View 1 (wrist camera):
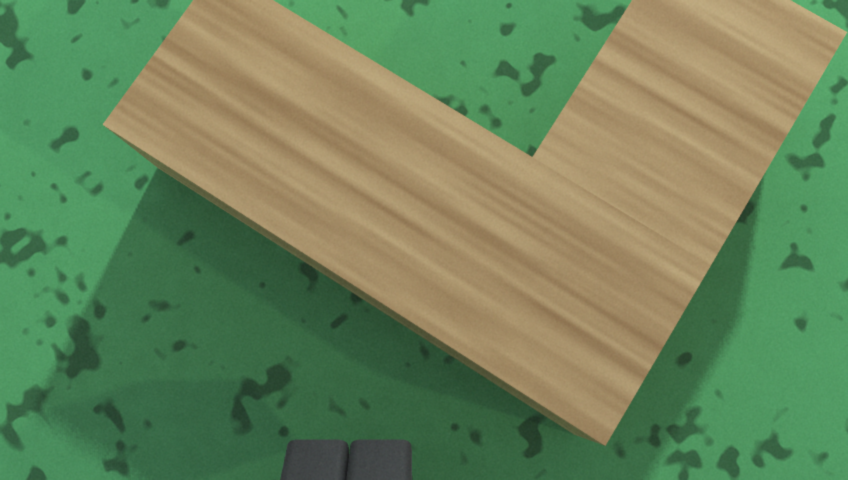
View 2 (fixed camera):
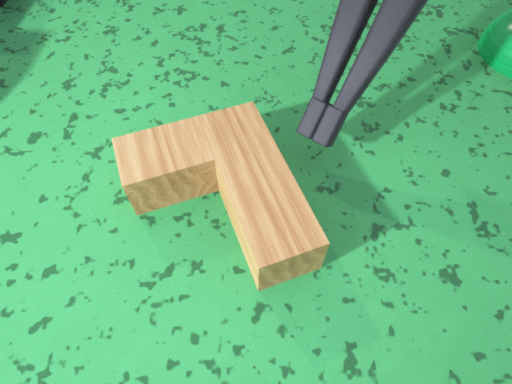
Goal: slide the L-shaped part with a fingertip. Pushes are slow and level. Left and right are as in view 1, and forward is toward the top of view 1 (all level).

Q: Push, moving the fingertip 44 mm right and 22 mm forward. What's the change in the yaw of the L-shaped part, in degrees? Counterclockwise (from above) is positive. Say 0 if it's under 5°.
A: 26
